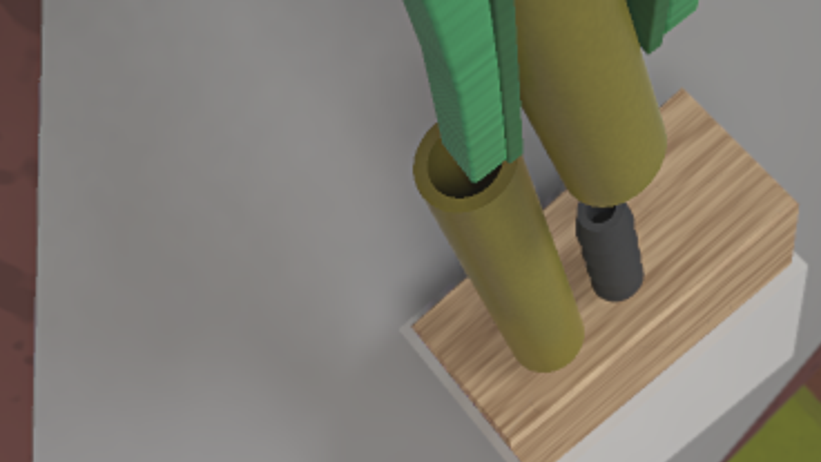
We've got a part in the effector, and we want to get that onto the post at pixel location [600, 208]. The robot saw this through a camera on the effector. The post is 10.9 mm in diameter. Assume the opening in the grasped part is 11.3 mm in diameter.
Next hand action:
Swing the part's rear end 7.5 degrees right, pivoting on its leading end. Move the part 4 mm left and 12 mm farther from the camera. Then push it straight on.

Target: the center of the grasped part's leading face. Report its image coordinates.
[612, 153]

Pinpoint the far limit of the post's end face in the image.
[595, 187]

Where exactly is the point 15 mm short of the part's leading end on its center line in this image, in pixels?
[581, 80]

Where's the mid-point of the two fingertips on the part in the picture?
[569, 85]

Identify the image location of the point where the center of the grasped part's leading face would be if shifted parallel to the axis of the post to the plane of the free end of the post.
[634, 262]
